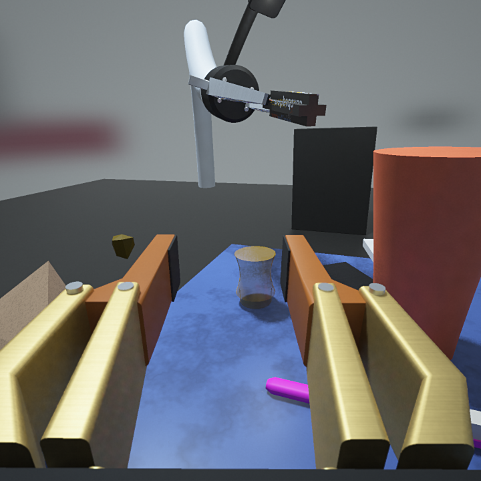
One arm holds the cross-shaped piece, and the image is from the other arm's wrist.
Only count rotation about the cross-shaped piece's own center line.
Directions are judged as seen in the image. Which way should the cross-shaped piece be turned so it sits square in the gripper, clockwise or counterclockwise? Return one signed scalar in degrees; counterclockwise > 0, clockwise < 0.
-16.5
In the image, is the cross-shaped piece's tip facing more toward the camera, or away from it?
toward
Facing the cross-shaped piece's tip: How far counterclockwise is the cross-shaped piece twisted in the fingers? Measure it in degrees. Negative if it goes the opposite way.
16.5
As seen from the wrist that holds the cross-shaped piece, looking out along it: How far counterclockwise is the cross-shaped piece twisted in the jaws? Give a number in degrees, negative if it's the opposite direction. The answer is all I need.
-16.5
